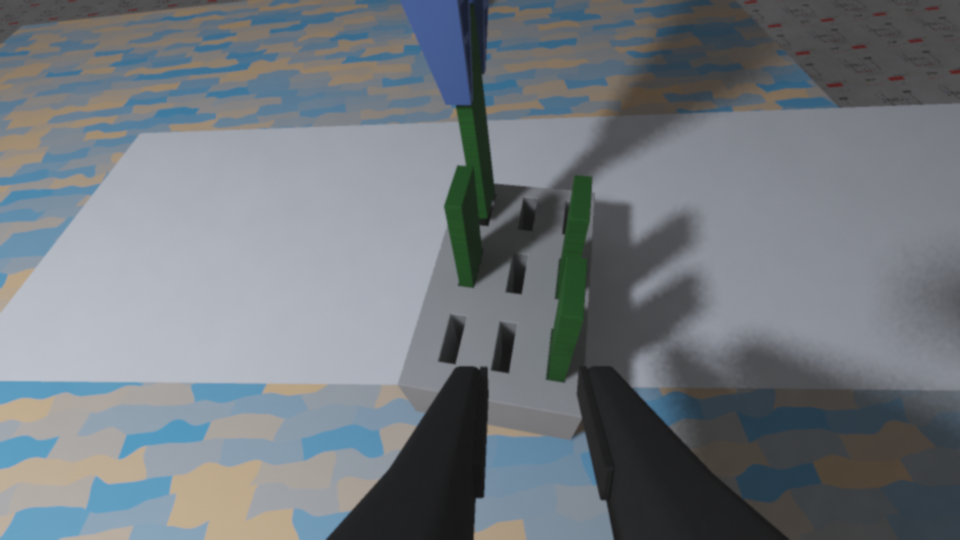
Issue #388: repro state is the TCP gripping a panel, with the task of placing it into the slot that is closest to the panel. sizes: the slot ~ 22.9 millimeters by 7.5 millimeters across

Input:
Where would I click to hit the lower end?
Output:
[485, 204]

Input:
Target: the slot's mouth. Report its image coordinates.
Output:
[485, 208]

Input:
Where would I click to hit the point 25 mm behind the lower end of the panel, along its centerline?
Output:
[479, 164]

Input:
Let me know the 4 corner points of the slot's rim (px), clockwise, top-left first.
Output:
[482, 193], [496, 194], [488, 225], [474, 224]

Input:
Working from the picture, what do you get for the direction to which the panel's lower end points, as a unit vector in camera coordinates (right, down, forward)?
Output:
[0.12, 0.65, 0.75]

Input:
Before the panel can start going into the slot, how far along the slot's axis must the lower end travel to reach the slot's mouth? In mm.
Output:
3.4 mm

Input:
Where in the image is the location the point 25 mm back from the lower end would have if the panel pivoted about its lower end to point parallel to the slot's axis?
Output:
[482, 168]

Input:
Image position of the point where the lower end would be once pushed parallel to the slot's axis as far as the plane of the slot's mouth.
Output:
[485, 208]

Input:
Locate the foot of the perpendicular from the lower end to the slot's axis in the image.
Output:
[485, 204]

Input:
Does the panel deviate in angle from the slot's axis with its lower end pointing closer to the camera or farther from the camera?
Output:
Closer

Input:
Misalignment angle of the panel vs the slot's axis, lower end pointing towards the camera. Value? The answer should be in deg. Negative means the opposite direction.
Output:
7.1

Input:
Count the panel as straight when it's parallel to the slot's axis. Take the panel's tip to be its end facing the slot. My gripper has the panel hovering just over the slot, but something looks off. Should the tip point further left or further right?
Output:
Further left.

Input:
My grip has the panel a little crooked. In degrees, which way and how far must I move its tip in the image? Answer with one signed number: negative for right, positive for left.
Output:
2.7°

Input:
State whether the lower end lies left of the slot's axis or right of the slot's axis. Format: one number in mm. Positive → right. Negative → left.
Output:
0.0

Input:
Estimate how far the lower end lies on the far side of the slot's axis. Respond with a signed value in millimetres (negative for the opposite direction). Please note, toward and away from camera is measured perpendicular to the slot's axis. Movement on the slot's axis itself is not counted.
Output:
0.0

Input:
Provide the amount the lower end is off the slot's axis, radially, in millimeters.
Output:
0.0
